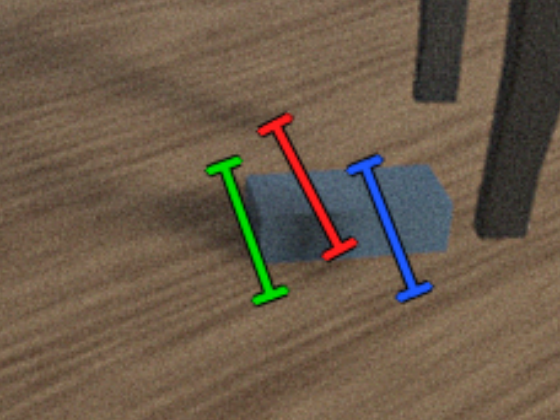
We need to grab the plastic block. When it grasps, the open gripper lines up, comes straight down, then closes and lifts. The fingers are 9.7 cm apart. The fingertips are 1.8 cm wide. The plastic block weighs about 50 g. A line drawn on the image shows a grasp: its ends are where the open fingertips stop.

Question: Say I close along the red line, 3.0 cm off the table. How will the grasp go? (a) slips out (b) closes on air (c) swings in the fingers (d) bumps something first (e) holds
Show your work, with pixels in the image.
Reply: Open fingertips: (275, 124) and (339, 249)
Way in: clear.
Between the pads: nothing. They close 0.7 cm short of it.
Answer: b
